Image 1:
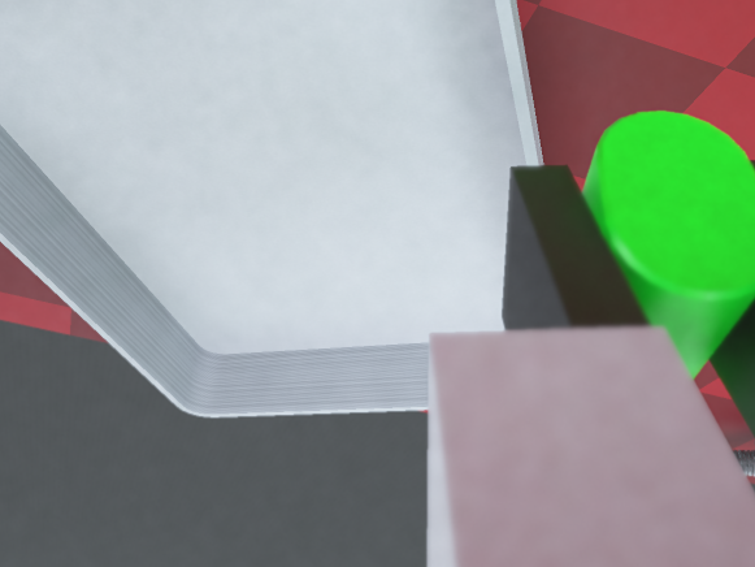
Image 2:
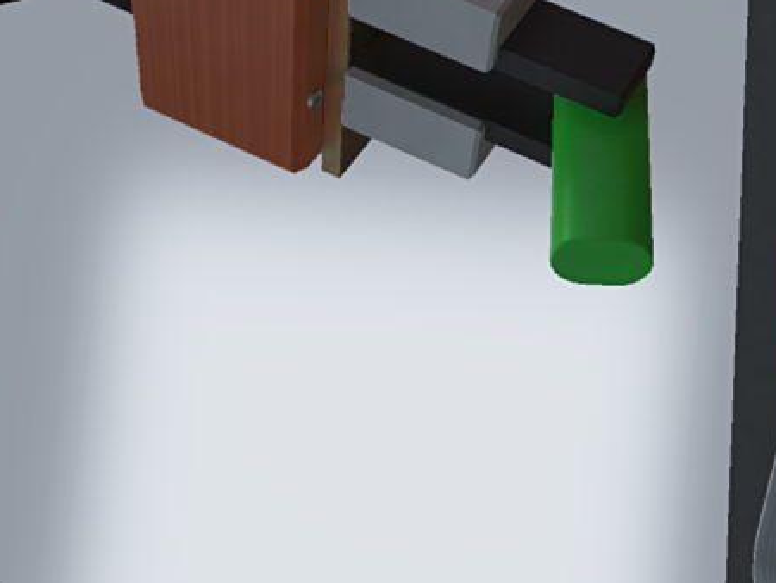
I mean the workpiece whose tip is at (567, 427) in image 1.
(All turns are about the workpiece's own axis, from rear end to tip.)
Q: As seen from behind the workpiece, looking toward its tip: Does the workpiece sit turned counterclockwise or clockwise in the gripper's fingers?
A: Clockwise

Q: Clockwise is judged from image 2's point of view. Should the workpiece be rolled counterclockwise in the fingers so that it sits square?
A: No

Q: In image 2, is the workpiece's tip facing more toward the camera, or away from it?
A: Toward

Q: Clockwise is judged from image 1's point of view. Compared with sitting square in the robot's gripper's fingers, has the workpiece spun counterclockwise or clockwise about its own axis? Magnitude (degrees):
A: 6° clockwise
